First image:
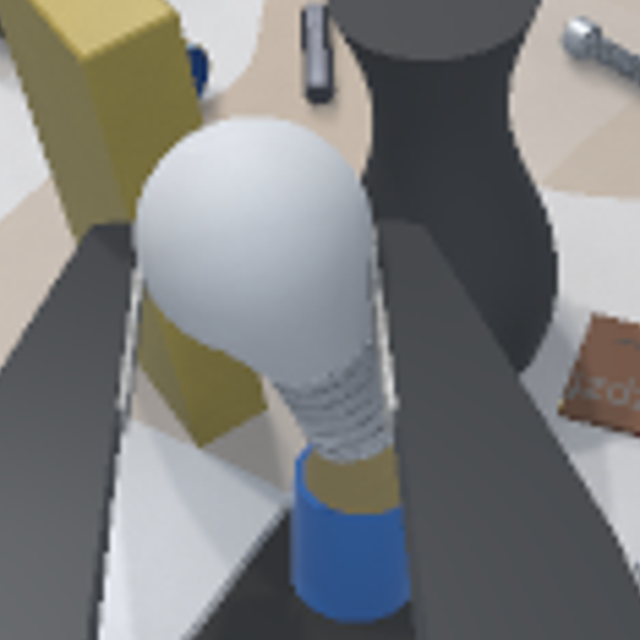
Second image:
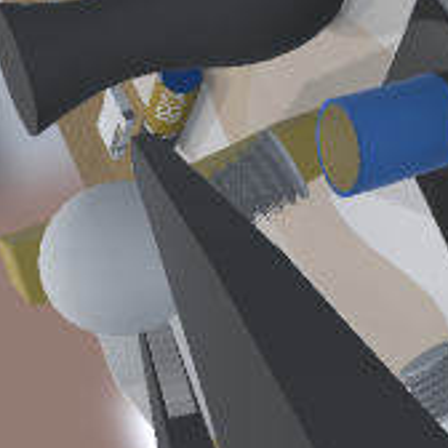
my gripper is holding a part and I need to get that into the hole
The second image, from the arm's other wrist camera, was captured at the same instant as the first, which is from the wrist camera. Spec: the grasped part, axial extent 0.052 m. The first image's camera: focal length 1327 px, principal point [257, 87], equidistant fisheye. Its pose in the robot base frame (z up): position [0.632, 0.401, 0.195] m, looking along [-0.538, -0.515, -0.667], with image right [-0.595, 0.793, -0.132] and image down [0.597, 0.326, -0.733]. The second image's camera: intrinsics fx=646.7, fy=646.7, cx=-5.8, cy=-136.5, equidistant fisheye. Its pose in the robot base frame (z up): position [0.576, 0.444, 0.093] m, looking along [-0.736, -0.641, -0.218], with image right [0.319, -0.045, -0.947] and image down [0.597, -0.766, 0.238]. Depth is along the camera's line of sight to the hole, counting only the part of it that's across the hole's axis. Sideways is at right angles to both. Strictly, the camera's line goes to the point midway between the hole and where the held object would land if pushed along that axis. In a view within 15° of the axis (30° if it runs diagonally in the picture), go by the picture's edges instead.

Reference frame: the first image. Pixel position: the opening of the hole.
[361, 472]

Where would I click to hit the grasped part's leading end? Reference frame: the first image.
[364, 421]

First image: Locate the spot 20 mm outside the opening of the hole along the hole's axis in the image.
[368, 372]

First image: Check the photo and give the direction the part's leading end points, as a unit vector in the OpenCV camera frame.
[0.44, 0.80, 0.41]

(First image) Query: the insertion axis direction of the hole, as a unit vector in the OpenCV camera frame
[0.00, 0.88, 0.47]

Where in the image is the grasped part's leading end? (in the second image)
[288, 161]

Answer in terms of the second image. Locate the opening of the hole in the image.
[337, 148]

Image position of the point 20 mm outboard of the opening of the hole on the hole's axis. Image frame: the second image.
[243, 170]

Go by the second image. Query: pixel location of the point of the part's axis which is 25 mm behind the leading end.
[174, 230]

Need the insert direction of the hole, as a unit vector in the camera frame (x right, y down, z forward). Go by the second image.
[0.99, -0.10, -0.02]

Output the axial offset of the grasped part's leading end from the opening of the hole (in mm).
11

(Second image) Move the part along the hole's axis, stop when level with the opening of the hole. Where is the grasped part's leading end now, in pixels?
[338, 149]

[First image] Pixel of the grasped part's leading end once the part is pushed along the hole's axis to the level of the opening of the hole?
[360, 474]

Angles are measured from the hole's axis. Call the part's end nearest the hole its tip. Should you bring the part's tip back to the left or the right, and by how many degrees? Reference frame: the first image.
The left, 26°

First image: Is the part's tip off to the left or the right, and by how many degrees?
The right, 26°
